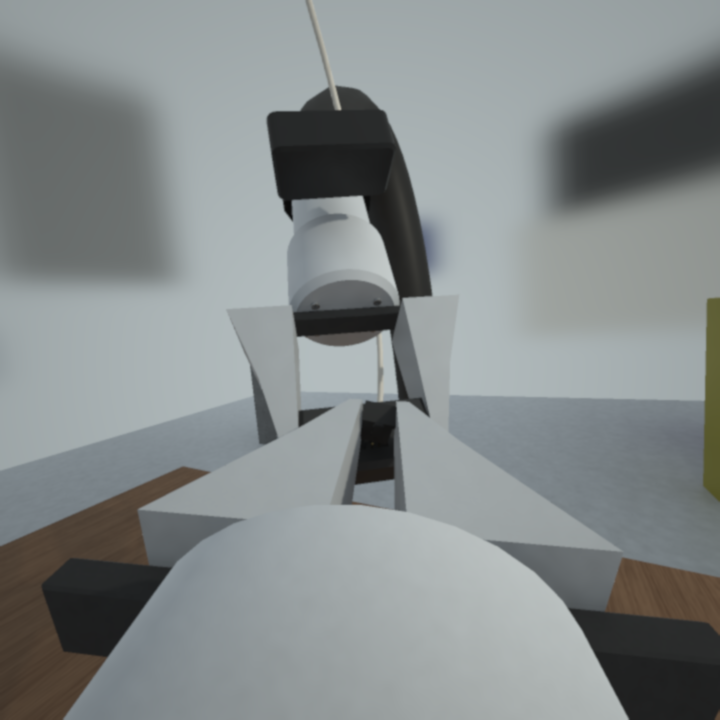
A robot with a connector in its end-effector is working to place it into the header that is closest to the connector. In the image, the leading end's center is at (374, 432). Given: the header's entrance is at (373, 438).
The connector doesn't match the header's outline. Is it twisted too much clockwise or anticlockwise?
clockwise
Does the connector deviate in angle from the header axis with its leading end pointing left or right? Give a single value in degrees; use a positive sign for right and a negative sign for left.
-6
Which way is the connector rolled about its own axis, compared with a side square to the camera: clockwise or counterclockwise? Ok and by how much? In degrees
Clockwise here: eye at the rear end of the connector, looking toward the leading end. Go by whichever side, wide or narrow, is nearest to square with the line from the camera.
9 degrees counterclockwise
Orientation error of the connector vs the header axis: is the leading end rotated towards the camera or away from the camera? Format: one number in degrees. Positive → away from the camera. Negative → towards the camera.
-2
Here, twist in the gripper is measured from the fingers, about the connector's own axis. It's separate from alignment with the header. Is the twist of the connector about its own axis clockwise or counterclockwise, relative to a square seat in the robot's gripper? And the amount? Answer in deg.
4 degrees clockwise
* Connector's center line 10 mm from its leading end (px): (378, 419)
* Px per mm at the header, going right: 2.4
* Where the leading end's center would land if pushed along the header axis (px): (373, 438)
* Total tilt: 6 degrees
